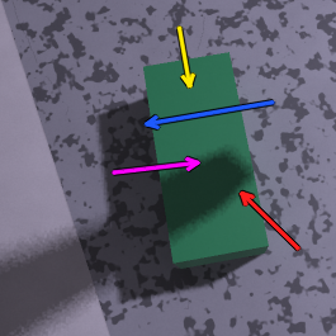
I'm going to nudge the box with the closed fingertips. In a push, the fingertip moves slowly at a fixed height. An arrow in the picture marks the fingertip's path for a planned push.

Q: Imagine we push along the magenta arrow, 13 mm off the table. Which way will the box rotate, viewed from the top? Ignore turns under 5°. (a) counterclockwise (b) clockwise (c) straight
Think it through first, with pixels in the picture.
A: The push goes from (114, 172) to (197, 162).
In the picture, it goes mostly right.
The center of mass is at (204, 161).
The push's line passes through the center of mass.
Pushing right, through the center of mass, slides it with almost no turn.
Answer: c
